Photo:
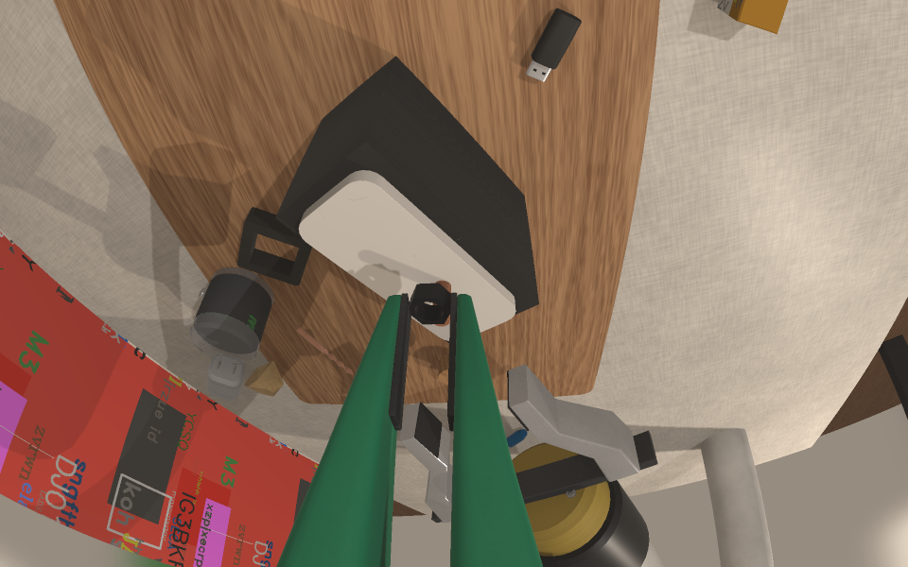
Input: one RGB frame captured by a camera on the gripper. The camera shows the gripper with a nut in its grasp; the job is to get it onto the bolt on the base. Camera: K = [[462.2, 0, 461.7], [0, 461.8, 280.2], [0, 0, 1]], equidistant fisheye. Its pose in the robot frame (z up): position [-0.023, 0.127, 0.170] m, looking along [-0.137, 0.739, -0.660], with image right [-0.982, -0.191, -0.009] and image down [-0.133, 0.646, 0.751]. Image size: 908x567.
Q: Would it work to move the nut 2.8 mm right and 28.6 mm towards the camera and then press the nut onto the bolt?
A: Not yet. That move goes the wrong way. Swing the nut's rear end 6° right and 3° away from the camera, pivoting on its leading end. Move the nut 2.8 mm right and 28.6 mm away from the camera. Then slide it straight on.
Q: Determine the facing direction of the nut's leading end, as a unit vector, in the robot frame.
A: [-0.10, 0.04, -0.99]
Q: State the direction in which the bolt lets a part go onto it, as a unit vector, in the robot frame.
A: [0.00, 0.00, -1.00]
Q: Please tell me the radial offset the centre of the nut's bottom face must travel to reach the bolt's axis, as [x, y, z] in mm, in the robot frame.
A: [-6.1, 28.1, 0.0]
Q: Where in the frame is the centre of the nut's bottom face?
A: [432, 296]
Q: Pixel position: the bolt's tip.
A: [440, 321]
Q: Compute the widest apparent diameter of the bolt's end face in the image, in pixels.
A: 18 px
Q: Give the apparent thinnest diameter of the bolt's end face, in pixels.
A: 11 px
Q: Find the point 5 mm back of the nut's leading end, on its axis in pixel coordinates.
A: [429, 311]
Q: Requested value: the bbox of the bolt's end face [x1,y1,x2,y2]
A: [431, 315, 450, 326]
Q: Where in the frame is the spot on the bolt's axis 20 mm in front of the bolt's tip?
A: [438, 376]
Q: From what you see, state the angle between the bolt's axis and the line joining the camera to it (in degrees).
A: 54°
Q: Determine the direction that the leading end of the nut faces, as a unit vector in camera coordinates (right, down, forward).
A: [0.10, -0.71, 0.70]
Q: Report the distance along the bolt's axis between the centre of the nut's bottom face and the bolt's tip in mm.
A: 13.3 mm
